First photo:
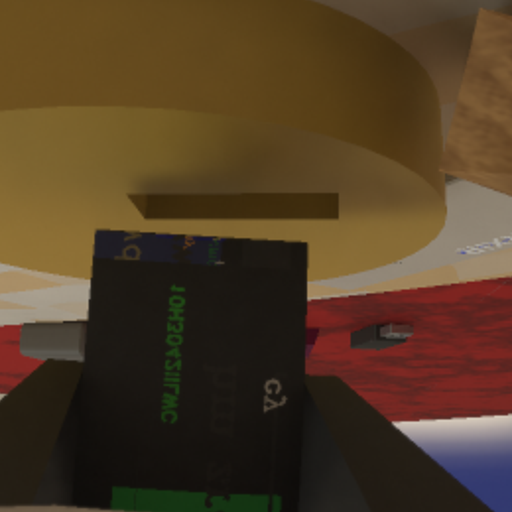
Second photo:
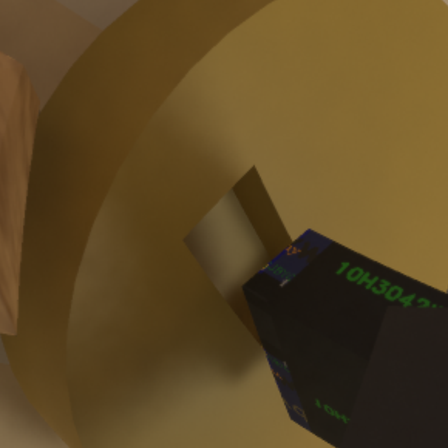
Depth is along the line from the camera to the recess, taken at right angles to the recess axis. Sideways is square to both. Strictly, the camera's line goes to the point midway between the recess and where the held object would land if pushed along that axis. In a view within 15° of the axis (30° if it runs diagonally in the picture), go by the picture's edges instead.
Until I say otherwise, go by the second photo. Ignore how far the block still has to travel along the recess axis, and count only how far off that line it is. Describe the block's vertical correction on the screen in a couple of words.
Move it up
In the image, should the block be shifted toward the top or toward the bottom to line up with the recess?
Toward the top
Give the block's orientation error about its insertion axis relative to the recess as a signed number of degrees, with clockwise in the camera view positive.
12°
